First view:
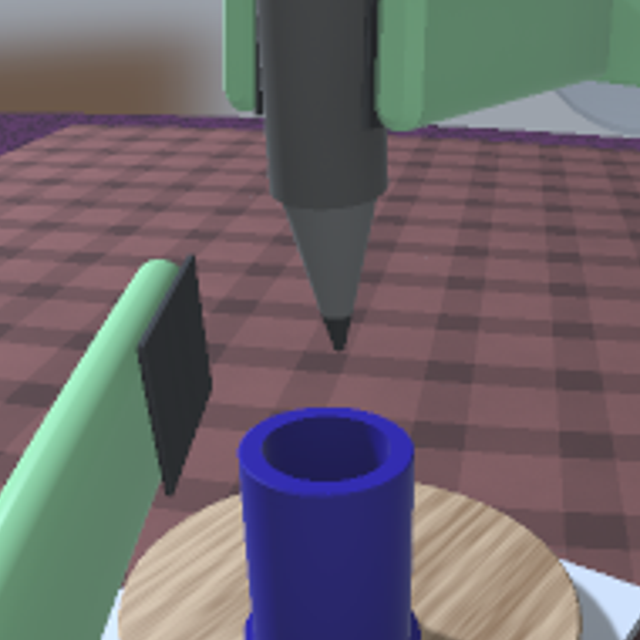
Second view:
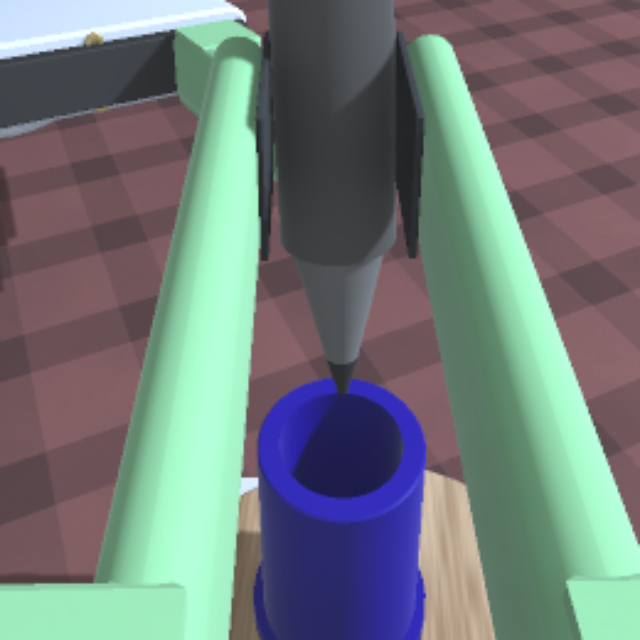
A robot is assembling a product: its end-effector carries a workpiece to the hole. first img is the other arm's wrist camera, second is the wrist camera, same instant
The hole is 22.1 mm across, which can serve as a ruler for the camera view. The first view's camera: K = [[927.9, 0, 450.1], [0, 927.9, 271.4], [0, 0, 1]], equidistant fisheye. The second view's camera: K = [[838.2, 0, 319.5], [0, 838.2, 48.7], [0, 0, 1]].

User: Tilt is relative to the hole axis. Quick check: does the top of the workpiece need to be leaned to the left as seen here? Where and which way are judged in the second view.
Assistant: No.

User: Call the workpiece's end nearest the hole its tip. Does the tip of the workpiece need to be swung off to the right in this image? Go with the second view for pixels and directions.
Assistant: No.

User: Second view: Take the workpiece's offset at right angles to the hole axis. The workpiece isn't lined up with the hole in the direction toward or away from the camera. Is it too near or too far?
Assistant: Too near

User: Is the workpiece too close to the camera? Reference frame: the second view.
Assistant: Yes.

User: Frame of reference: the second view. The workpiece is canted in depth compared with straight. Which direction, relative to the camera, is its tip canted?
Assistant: Toward the camera

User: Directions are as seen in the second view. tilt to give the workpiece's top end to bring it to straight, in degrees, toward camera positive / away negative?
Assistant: +8°
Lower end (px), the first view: [339, 348]
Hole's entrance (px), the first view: [326, 447]
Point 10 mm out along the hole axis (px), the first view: [325, 394]
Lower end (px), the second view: [342, 390]
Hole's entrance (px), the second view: [341, 442]
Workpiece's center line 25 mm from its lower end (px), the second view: [338, 257]
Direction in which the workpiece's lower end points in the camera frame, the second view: [0.03, 0.96, 0.29]
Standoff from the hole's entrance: 17 mm
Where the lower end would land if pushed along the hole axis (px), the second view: [341, 461]
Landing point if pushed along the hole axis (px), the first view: [340, 437]

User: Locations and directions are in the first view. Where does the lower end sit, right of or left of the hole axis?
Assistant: Right

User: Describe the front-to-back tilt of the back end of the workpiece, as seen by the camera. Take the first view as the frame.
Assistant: Leaning toward the camera
